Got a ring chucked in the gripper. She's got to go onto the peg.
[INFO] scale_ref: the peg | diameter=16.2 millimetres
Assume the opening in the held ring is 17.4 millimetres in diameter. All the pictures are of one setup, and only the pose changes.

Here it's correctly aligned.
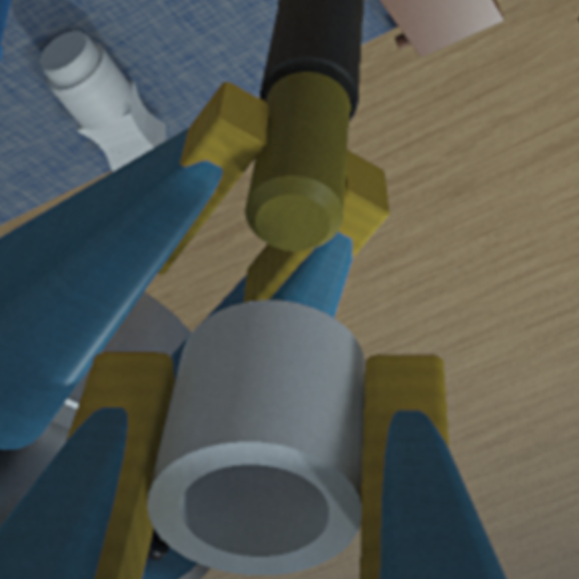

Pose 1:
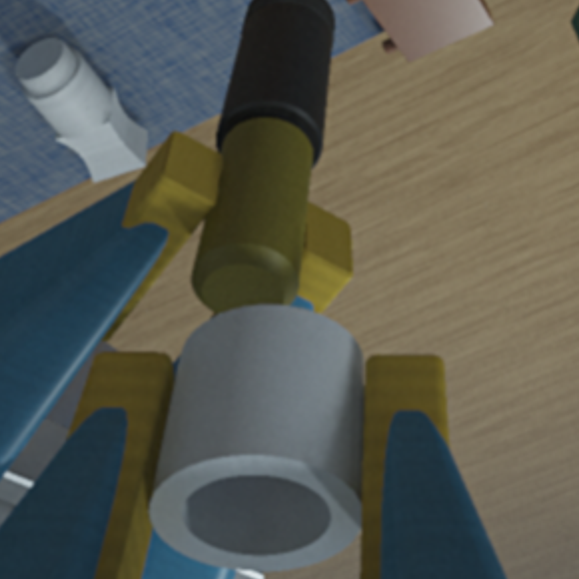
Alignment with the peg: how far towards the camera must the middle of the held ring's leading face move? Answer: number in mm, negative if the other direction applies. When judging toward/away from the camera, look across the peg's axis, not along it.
-1.0

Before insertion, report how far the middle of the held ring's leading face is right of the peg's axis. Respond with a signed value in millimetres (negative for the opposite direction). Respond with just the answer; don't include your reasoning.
5.6

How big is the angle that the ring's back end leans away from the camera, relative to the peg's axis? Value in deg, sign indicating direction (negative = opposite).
2.8

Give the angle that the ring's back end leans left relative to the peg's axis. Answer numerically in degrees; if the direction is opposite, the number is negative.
-1.2
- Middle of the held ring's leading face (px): (273, 363)
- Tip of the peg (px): (243, 294)

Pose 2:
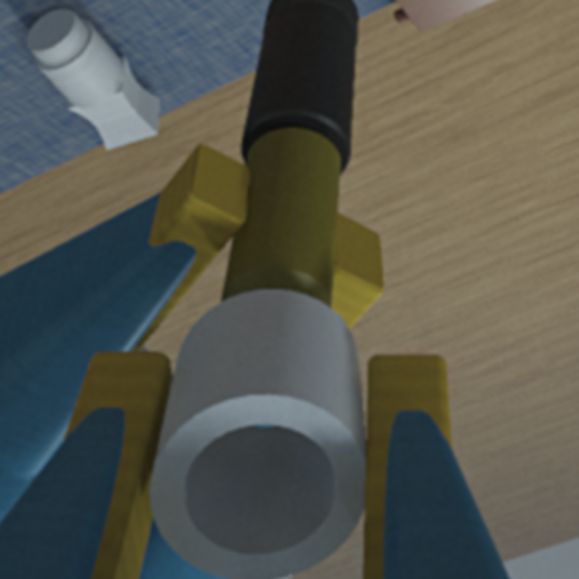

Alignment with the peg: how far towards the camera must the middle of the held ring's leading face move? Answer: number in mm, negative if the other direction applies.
0.2

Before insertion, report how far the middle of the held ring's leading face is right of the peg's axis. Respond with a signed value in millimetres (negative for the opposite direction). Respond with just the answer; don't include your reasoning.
0.1

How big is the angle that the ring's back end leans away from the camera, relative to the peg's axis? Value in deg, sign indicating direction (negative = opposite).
-17.9

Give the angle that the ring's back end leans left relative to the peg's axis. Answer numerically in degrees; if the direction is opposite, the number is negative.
-2.4
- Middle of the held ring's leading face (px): (268, 370)
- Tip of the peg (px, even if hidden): (274, 317)

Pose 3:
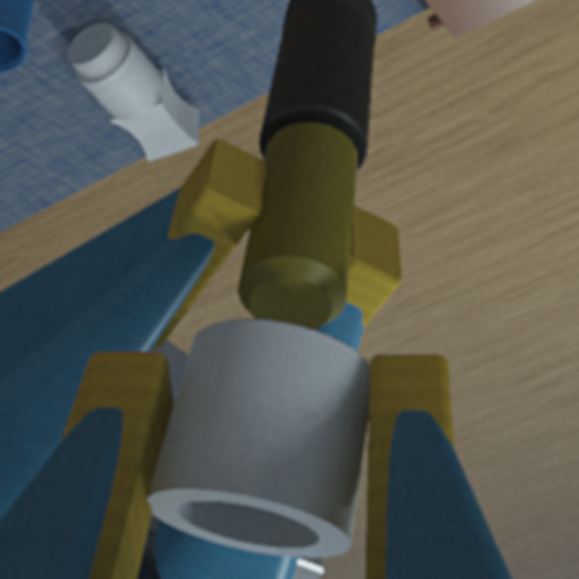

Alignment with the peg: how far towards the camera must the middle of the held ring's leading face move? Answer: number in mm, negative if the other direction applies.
-1.7

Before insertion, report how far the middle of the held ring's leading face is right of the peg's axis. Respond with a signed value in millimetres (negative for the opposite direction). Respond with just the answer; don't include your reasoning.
0.1

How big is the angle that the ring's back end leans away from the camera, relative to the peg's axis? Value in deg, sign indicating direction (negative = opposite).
14.1

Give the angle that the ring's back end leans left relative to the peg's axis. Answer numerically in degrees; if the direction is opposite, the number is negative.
4.4
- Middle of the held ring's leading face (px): (283, 359)
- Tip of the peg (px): (290, 306)

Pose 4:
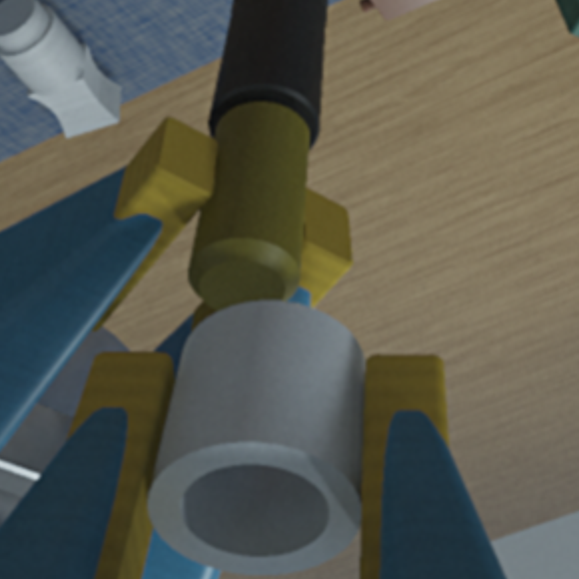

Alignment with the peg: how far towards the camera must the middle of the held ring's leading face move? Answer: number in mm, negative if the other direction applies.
3.5

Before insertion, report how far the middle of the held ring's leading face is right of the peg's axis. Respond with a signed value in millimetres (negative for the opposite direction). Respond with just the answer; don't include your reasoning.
5.6

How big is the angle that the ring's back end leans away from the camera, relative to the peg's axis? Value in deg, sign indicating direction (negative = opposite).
-4.0

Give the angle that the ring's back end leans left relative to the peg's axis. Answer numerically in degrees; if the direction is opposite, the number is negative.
2.2
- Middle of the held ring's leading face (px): (274, 364)
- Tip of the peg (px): (242, 289)

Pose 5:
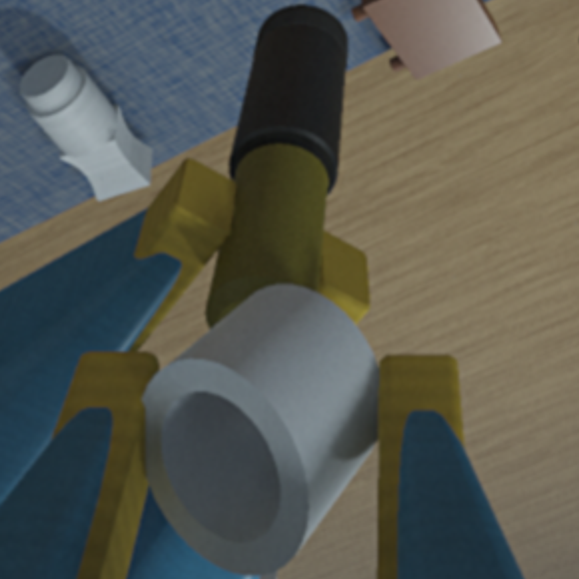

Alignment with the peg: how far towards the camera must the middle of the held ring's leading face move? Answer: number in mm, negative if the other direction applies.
-1.2

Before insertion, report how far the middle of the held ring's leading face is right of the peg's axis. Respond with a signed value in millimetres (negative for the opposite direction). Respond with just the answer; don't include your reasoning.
7.1

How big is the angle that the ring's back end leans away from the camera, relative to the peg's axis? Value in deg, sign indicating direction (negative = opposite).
-16.0

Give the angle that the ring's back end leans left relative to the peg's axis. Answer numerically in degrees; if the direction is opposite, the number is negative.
29.5
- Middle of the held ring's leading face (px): (304, 375)
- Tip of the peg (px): (258, 328)

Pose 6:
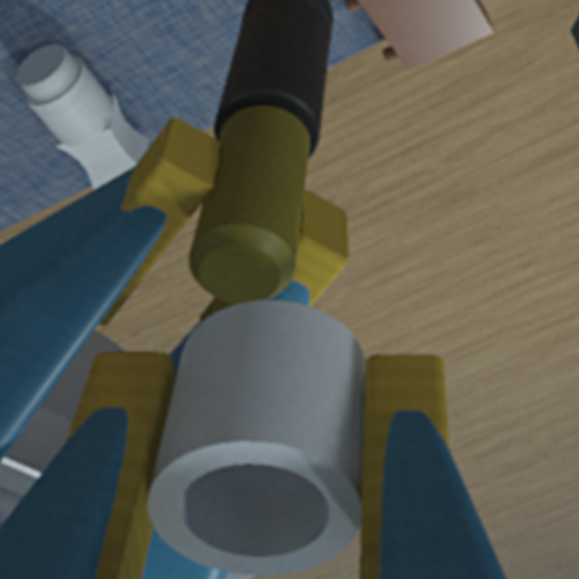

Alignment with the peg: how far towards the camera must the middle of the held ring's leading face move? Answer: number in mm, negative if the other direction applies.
0.2

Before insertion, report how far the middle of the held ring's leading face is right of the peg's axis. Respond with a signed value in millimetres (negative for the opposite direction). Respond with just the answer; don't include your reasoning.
6.9

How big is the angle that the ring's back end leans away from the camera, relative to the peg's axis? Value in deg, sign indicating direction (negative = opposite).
0.0

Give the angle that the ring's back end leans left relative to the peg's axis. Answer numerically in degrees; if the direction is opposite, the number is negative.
0.0
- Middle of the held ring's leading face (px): (274, 364)
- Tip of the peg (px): (239, 275)

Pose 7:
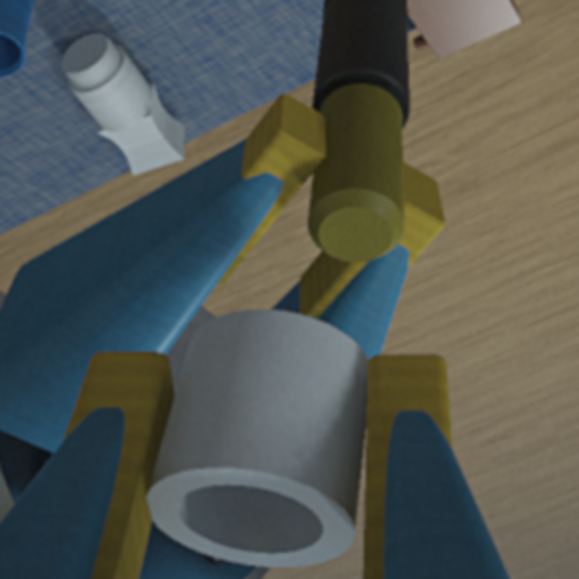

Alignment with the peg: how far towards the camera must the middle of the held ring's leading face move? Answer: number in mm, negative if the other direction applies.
-3.2

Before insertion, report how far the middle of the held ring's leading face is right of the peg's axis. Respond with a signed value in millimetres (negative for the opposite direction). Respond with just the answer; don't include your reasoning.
-9.6

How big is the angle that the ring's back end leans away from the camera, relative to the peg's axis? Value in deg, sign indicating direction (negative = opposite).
8.4

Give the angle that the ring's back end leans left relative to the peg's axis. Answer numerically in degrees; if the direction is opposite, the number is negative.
4.2
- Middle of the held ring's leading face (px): (280, 361)
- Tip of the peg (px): (355, 235)
